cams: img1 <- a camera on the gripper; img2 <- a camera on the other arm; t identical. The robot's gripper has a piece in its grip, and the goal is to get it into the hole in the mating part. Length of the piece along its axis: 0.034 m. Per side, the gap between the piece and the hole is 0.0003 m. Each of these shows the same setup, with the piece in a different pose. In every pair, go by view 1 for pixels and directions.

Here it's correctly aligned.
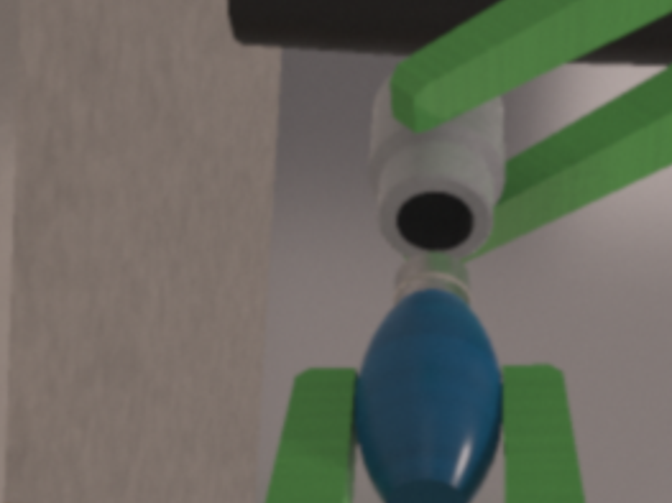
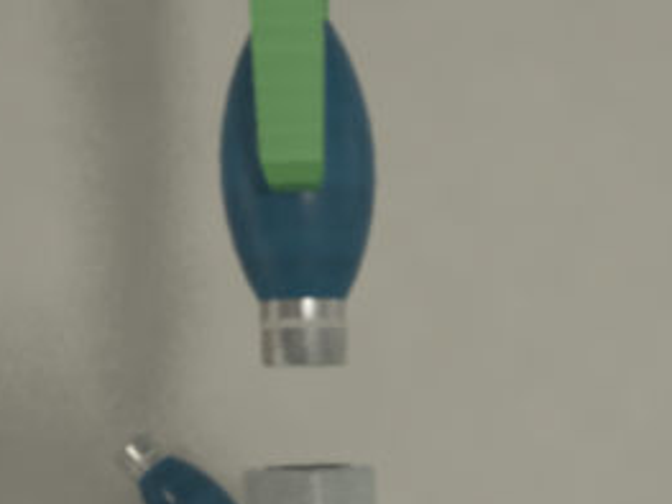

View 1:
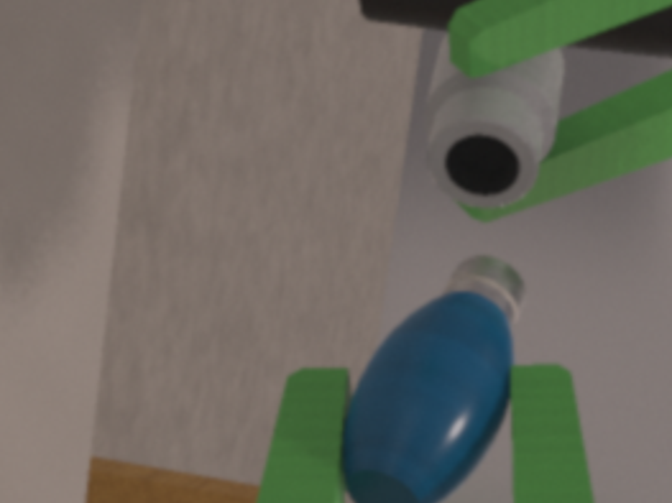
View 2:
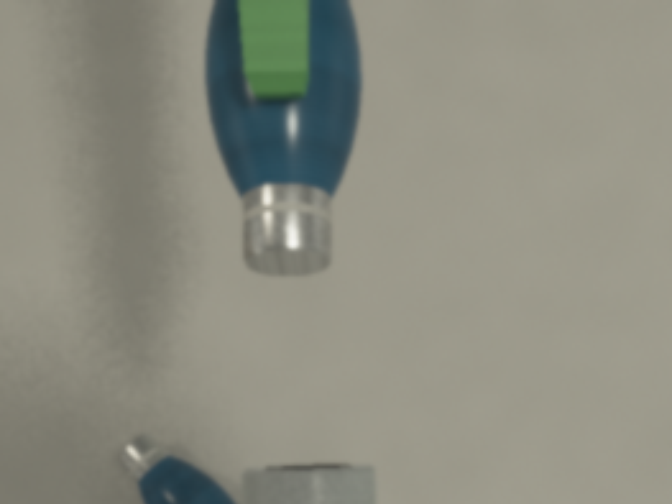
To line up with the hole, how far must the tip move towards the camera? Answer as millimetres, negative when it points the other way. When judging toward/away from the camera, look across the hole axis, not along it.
1
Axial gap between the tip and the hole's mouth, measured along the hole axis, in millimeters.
21 mm

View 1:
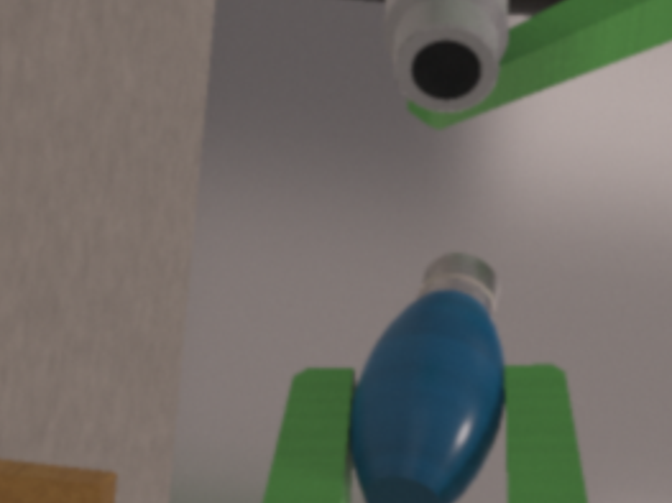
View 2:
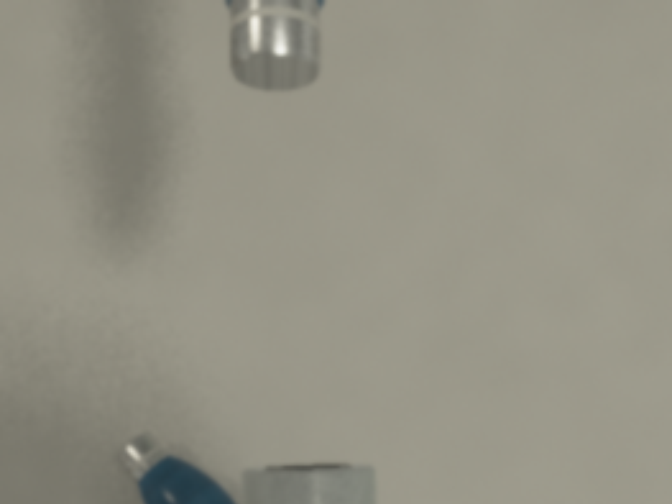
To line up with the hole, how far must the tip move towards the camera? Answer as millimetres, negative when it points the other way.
2
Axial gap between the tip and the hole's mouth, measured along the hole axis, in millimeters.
39 mm
